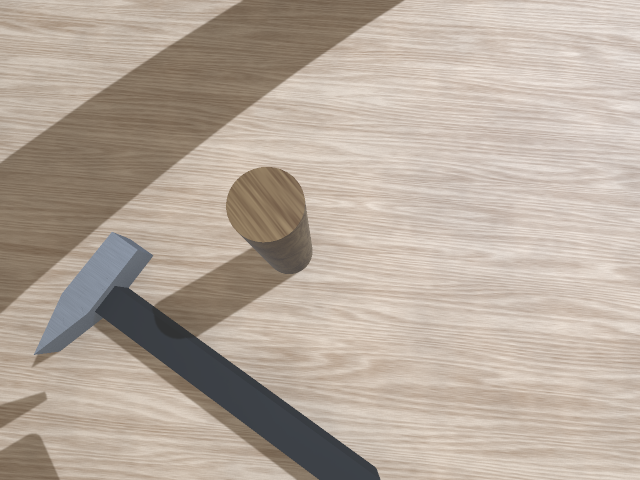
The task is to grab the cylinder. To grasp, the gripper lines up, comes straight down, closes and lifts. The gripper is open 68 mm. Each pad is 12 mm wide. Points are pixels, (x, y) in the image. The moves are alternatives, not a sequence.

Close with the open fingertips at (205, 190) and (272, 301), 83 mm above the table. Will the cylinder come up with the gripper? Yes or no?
No

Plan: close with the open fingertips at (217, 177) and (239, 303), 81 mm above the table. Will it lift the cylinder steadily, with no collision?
No

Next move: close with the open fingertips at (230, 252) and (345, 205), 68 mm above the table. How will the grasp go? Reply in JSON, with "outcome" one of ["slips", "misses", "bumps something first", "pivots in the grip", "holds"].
{"outcome": "holds"}

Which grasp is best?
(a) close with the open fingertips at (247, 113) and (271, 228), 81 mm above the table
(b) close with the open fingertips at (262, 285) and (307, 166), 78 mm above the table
(b)

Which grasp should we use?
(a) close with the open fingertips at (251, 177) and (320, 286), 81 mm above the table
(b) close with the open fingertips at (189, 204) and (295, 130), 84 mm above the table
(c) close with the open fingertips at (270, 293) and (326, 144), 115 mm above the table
(a)

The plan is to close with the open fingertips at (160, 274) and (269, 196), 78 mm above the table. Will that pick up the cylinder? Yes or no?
No

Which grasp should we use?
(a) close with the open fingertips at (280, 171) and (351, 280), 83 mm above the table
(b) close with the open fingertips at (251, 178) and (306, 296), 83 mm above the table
(b)
